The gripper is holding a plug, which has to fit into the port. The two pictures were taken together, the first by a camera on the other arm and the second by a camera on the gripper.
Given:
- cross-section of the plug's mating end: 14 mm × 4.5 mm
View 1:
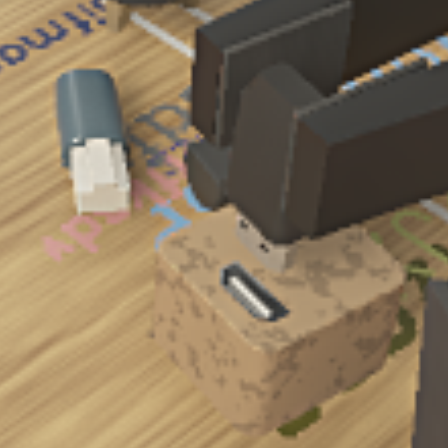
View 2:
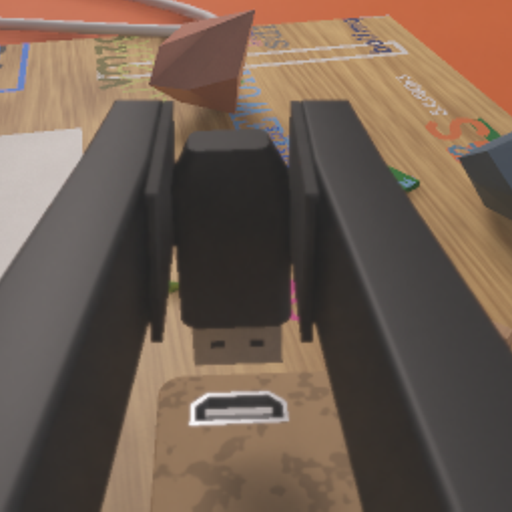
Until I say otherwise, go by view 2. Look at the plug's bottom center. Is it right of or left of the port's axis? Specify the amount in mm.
0 mm
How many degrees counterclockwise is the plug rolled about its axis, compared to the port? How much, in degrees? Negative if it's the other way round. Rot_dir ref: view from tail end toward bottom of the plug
-2
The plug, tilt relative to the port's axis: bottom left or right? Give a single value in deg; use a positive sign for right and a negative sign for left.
2
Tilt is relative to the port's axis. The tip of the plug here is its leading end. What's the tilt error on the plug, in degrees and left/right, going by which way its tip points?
2° right
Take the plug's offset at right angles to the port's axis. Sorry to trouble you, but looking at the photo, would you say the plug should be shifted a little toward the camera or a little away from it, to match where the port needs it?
away
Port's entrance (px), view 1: (250, 293)
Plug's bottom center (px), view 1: (260, 247)
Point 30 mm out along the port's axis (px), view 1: (266, 177)
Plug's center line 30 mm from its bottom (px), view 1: (284, 126)
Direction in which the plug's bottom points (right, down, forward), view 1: [-0.03, 0.73, 0.68]
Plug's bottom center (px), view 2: (238, 355)
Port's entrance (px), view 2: (238, 407)
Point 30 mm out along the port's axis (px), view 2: (236, 255)
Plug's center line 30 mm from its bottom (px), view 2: (230, 194)
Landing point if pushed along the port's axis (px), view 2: (239, 412)
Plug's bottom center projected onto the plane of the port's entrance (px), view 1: (253, 291)
